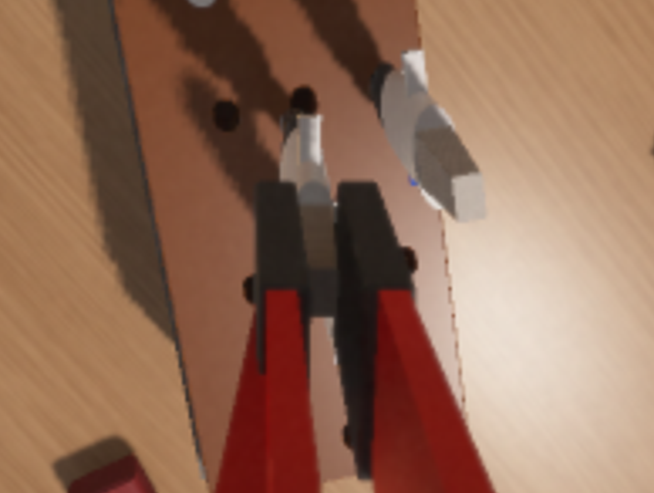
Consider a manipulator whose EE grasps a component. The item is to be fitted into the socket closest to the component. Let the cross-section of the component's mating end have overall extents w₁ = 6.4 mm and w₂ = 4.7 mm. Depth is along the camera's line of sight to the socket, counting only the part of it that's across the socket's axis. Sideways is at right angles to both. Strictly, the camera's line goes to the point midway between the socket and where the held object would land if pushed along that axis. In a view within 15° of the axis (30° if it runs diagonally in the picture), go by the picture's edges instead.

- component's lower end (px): [293, 123]
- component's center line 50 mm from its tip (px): [315, 254]
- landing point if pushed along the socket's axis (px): [293, 122]
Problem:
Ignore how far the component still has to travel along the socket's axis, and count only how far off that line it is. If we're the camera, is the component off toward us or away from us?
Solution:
away from us
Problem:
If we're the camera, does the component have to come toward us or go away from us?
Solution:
toward us
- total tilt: 4.2°
